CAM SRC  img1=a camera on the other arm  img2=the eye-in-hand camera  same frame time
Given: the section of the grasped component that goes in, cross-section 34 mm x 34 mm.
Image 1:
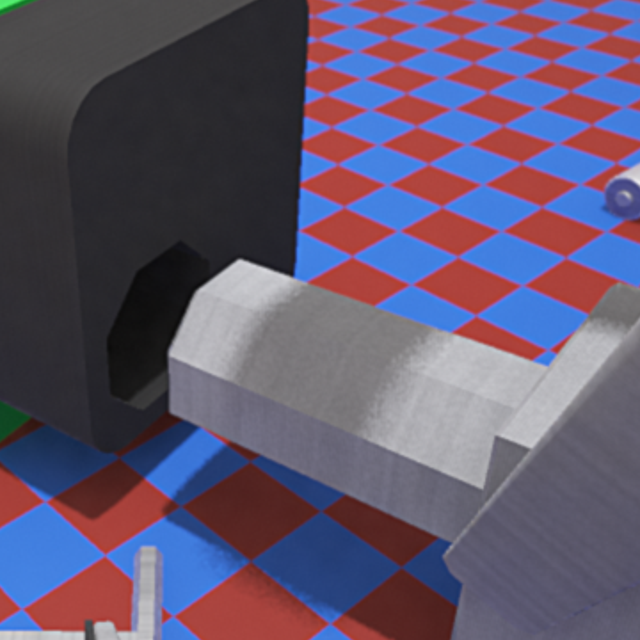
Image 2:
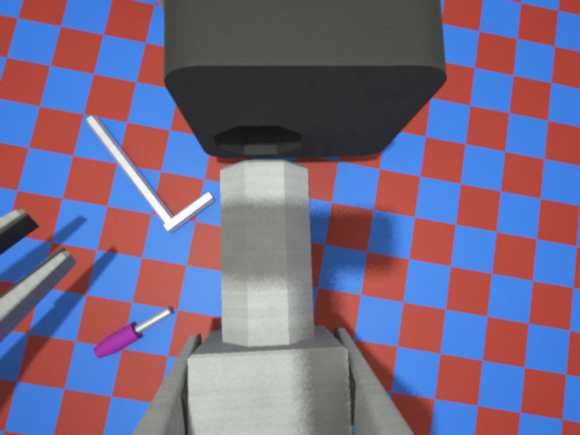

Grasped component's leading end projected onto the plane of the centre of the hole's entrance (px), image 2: (263,141)
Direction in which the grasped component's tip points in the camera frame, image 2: [-0.04, -0.99, 0.11]
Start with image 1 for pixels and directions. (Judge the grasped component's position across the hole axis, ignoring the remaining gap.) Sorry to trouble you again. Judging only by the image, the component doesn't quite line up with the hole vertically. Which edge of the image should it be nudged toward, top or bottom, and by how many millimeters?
Bottom, 1.2 mm
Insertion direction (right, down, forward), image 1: [-0.77, -0.33, 0.54]
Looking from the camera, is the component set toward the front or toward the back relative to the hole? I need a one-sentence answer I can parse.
It is set toward the back.
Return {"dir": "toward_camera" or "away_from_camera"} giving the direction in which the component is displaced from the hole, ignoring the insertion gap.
{"dir": "away_from_camera"}
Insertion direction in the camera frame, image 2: [-0.04, -0.99, 0.11]
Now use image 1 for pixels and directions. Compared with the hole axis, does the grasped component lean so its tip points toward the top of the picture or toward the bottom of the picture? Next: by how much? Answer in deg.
0.0°
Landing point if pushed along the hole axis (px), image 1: (166,323)
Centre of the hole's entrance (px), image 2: (259,141)
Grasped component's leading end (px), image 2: (264,170)
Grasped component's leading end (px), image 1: (213,342)
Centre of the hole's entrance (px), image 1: (161,327)
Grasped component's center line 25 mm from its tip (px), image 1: (319,385)
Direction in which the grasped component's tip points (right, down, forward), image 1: [-0.77, -0.33, 0.54]
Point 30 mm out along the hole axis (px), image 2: (261,213)
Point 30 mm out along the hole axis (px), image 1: (282,376)
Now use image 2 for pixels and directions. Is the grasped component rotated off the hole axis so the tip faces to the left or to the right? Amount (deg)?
0.0°
